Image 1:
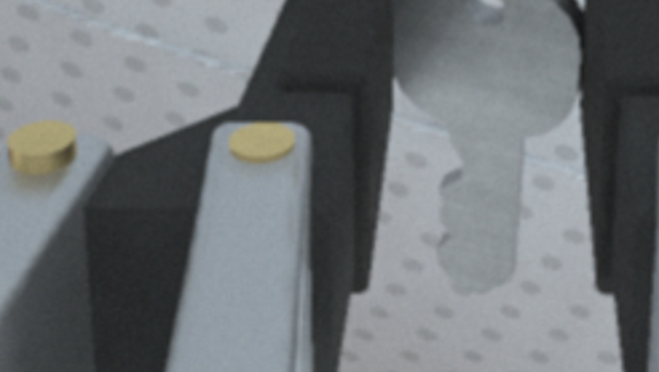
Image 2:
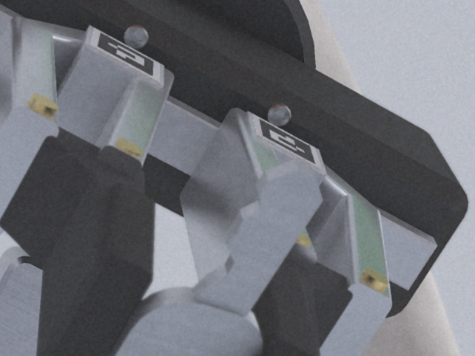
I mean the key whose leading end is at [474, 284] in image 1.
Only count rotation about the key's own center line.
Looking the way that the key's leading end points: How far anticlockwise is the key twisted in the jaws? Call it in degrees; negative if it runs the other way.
-16
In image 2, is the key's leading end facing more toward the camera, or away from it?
toward
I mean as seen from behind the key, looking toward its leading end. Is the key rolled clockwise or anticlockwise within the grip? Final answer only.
clockwise
